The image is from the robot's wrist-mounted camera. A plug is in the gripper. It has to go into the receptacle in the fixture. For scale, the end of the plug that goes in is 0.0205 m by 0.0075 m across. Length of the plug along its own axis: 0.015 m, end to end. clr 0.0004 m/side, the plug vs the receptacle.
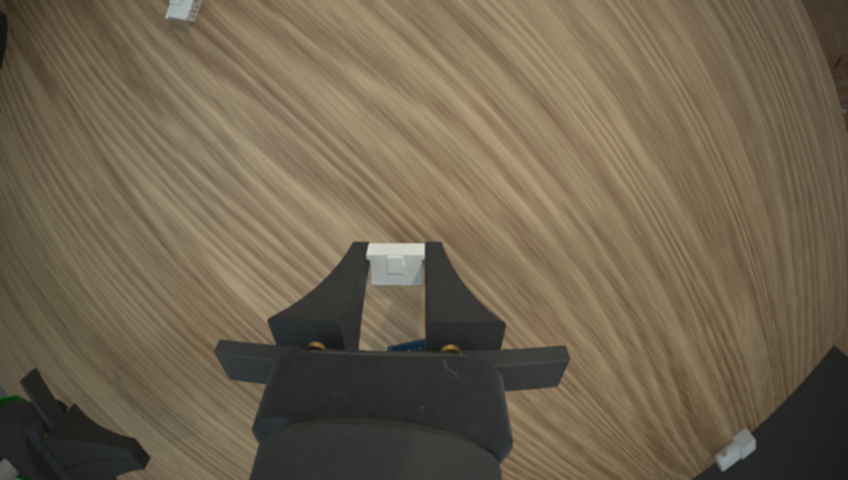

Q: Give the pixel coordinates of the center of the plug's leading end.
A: (397, 279)

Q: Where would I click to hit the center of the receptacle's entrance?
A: (412, 348)

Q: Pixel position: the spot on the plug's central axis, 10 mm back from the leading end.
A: (396, 259)

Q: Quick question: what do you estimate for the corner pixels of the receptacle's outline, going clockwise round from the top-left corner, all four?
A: (391, 348), (436, 338), (436, 349), (389, 359)

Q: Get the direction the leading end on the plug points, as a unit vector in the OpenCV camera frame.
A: [0.00, 0.85, 0.53]

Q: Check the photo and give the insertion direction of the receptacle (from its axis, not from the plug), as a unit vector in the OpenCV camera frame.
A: [0.29, 0.91, 0.30]

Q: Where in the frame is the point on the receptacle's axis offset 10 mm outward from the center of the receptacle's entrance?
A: (405, 330)

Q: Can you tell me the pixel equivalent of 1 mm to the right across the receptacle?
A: 2.3

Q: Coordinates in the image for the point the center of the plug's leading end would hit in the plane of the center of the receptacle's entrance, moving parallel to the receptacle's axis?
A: (420, 341)

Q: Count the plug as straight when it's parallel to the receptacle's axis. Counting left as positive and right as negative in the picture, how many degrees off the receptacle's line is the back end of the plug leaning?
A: -13°

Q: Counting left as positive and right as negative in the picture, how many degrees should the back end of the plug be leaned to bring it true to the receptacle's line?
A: 13°

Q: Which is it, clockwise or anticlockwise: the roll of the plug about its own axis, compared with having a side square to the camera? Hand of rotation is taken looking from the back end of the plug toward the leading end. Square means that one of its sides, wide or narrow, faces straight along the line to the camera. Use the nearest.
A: clockwise

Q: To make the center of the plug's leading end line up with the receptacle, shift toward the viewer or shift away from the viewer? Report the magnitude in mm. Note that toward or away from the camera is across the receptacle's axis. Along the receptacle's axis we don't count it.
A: toward, 4 mm

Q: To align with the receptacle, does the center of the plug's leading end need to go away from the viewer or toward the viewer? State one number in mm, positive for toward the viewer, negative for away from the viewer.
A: 4

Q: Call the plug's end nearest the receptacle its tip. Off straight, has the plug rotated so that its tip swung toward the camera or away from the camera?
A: Away from the camera

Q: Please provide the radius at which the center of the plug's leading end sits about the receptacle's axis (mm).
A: 6 mm
